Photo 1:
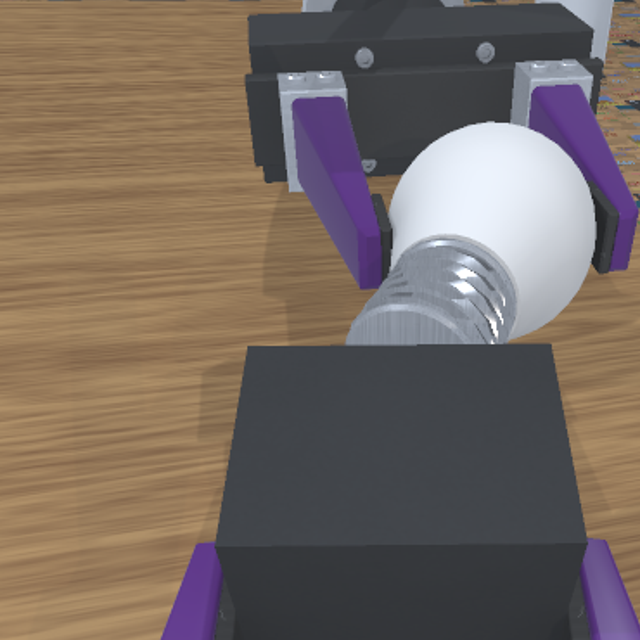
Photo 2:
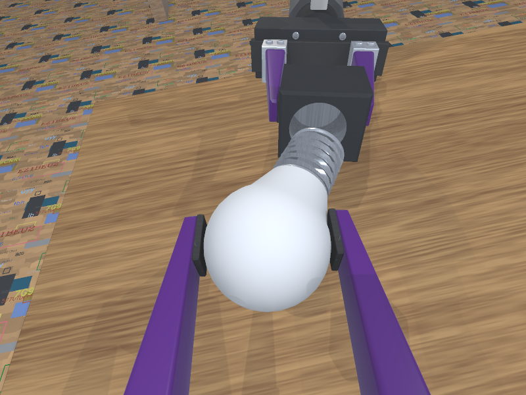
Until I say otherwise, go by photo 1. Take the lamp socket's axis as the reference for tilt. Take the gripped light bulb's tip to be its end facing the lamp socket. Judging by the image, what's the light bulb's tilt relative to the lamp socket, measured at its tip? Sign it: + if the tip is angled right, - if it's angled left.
-19°

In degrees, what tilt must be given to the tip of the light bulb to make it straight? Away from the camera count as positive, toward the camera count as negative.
+9°

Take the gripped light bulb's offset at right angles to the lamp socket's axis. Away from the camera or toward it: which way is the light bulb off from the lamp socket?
away

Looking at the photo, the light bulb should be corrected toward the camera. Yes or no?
Yes
